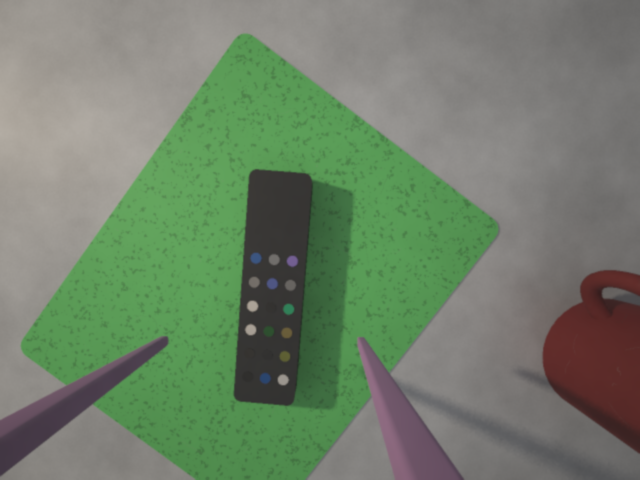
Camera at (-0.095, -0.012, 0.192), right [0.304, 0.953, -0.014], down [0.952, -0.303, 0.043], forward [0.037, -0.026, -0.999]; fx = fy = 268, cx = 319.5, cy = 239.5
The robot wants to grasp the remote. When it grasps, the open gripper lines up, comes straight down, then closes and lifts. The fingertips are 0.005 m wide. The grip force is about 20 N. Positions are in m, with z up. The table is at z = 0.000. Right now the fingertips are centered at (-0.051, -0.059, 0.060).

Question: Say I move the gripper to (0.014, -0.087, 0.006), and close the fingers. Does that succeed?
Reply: No.

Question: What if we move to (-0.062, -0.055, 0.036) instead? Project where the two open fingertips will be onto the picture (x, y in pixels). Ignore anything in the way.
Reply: (191, 304) and (352, 305)

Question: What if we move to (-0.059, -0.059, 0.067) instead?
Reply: (154, 329) and (353, 330)

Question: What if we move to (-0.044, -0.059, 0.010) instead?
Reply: (213, 319) and (351, 319)

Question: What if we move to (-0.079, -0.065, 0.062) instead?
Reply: (134, 291) and (327, 291)

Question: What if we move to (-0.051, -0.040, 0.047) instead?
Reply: (213, 320) and (387, 321)

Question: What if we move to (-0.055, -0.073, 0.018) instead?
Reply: (182, 314) and (326, 314)
